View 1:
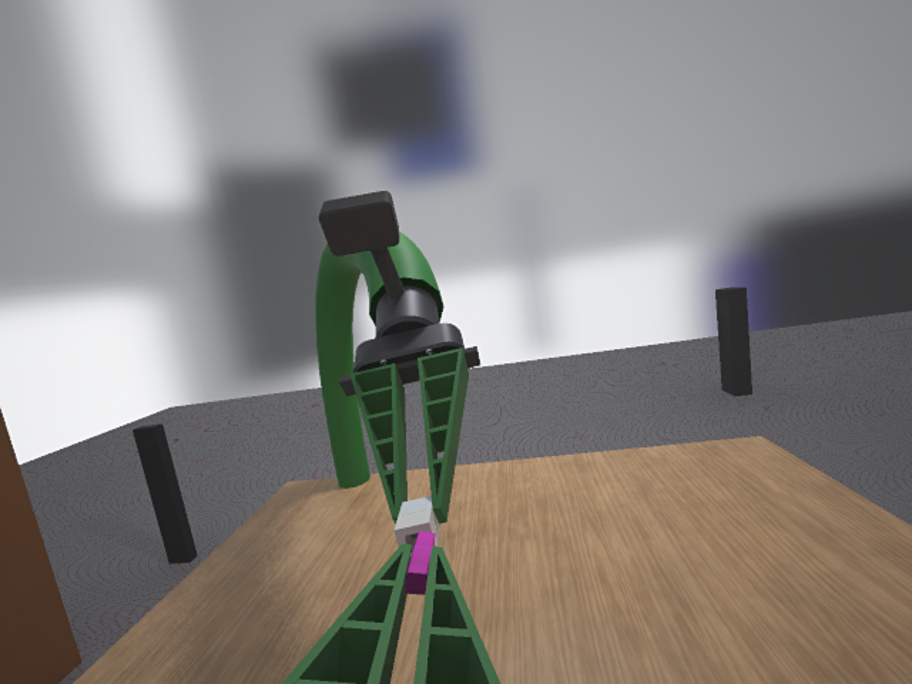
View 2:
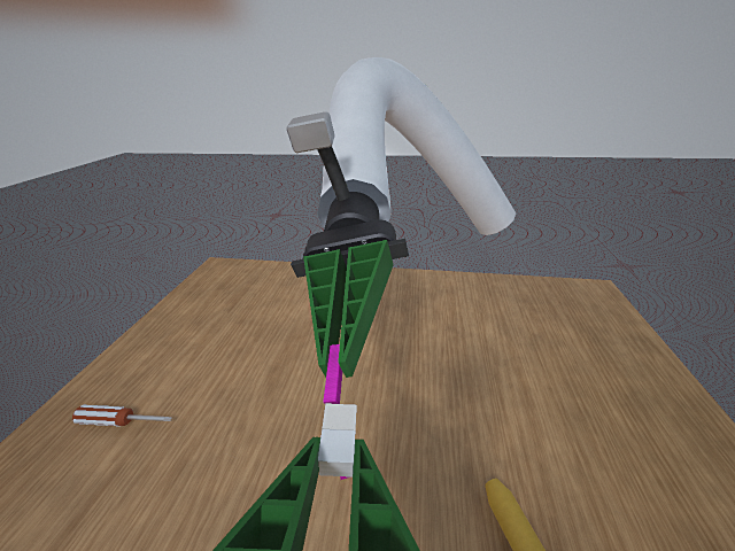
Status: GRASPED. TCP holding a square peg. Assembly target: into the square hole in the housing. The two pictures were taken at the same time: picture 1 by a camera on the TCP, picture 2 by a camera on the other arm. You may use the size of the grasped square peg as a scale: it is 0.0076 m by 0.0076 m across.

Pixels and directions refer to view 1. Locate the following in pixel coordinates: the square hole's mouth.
[415, 543]

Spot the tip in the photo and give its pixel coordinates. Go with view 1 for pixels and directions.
[426, 540]

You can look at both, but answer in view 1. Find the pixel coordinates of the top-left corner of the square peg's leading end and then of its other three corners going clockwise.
[418, 531], [435, 532], [434, 550], [417, 548]

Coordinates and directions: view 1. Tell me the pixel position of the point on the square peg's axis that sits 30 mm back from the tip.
[418, 574]

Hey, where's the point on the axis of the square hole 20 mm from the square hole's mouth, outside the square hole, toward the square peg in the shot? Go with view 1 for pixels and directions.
[410, 570]

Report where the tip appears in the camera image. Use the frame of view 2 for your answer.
[331, 404]

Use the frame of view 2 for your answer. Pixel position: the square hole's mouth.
[341, 412]

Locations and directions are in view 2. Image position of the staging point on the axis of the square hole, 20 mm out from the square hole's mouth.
[344, 380]

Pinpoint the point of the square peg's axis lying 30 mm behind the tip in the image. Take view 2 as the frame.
[336, 356]

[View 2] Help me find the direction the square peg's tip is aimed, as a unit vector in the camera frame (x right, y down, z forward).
[-0.03, 0.70, -0.71]

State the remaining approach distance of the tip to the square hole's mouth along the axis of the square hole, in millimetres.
3.4 mm

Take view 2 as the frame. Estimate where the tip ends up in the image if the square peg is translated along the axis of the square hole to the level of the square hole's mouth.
[330, 410]

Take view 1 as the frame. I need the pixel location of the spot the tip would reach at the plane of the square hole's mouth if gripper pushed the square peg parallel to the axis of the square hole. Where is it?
[426, 536]

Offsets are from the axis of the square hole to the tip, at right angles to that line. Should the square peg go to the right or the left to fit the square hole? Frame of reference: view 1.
It should go to the left.

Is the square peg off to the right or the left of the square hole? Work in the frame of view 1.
It's off to the right.

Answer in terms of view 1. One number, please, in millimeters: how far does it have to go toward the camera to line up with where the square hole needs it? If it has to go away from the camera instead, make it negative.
-4.0 mm

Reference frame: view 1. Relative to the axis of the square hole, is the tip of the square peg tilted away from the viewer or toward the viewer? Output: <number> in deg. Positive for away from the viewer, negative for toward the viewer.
6.4

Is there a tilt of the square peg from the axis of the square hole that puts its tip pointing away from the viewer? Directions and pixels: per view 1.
yes

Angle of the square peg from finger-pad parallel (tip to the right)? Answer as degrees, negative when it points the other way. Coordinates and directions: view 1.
1.5

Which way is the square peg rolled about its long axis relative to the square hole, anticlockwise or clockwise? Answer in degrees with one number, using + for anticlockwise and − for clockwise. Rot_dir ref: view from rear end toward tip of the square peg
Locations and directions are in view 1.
-17.2

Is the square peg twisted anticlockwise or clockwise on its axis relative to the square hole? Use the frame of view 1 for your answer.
clockwise

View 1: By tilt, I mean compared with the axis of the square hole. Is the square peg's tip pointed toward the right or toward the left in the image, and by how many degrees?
Toward the right, 2.5°

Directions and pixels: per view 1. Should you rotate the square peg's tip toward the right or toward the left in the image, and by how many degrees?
Toward the left, 2.5°
